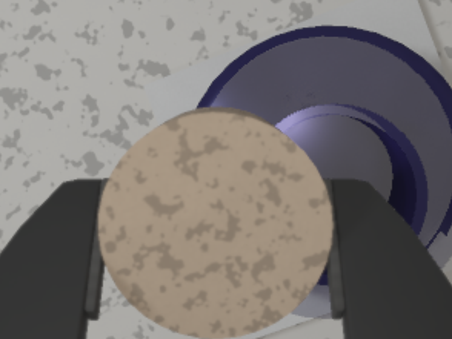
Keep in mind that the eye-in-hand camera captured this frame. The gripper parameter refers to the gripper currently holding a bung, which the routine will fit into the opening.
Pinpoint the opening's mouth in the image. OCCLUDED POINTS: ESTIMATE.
(334, 195)
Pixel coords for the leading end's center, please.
(218, 177)
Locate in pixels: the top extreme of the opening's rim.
(334, 115)
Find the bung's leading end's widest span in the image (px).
134 px
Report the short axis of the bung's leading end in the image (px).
130 px
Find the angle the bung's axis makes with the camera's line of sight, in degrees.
11°
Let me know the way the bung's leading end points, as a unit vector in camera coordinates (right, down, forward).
[-0.02, -0.16, 0.99]
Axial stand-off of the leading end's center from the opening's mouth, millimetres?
Unclear when looking along the axis: roughly 0 to 7 mm. A look from the side would settle it.
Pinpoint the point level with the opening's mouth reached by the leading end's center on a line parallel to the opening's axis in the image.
(221, 175)
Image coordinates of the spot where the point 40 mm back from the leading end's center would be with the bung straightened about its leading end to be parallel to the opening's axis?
(185, 203)
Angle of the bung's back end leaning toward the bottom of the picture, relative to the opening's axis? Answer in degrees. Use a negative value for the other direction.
6
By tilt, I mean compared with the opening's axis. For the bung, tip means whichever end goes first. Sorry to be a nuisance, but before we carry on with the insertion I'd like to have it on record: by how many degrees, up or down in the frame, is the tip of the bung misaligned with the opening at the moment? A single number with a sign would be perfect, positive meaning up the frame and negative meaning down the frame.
+6°
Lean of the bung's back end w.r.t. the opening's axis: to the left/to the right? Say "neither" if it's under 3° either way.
right
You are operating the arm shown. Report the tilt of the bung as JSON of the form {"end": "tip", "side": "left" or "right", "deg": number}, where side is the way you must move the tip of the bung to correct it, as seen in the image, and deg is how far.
{"end": "tip", "side": "right", "deg": 7}
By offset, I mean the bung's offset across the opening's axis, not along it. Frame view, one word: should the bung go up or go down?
down
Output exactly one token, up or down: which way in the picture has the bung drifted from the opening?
up
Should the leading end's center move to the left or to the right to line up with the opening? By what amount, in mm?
right, 24.2 mm
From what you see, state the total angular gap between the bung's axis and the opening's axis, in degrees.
9°
